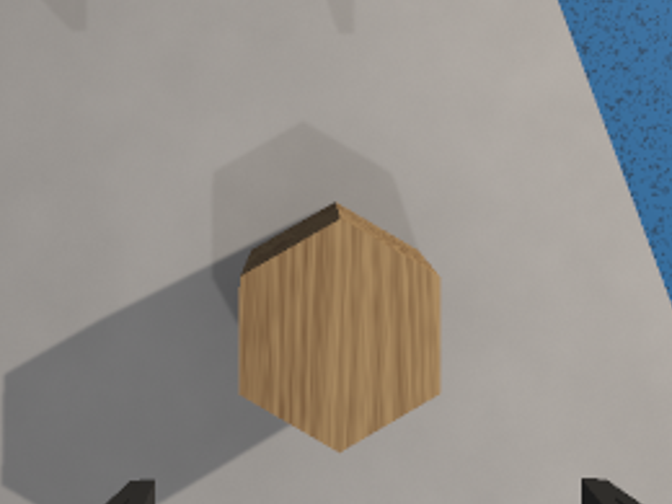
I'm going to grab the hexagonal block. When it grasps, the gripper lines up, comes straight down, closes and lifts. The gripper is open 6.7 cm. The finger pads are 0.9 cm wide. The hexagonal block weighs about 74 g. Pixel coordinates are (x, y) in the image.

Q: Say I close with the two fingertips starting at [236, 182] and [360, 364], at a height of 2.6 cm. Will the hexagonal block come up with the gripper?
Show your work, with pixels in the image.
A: Way in: a finger hits the hexagonal block at [360, 405].
Answer: No
